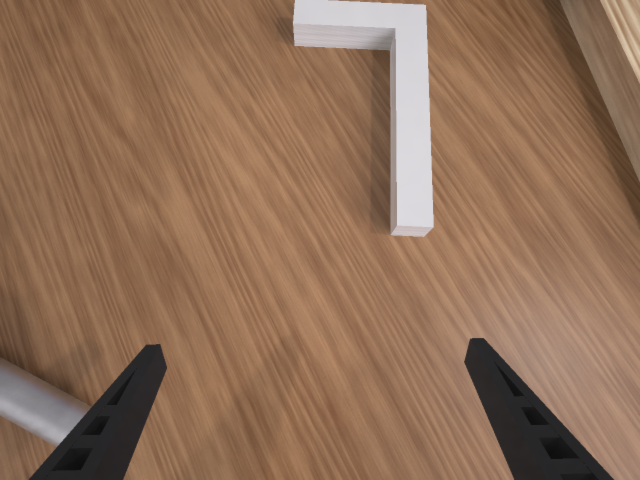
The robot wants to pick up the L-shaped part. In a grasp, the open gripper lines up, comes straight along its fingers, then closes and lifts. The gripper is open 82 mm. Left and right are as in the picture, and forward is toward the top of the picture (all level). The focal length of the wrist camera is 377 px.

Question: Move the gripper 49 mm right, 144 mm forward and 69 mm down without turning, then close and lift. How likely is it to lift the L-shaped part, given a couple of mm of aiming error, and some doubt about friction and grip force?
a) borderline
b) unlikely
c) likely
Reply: c
